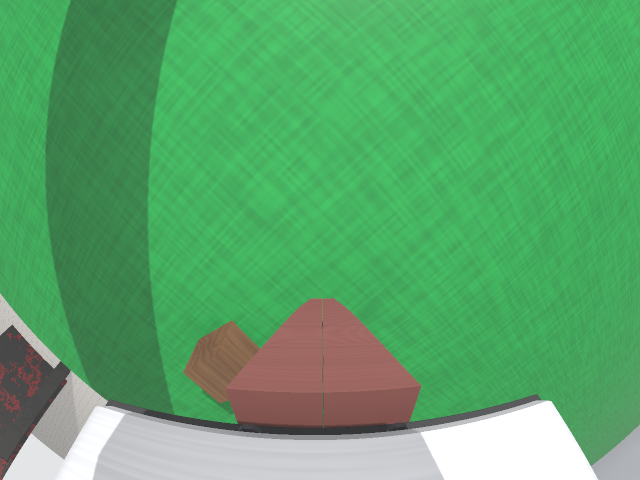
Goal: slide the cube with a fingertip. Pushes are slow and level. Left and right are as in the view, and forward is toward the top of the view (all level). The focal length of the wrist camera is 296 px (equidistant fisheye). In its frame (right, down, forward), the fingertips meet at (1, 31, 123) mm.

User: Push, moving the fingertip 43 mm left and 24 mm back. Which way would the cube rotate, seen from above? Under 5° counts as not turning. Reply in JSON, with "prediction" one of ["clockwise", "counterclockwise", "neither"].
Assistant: {"prediction": "counterclockwise"}
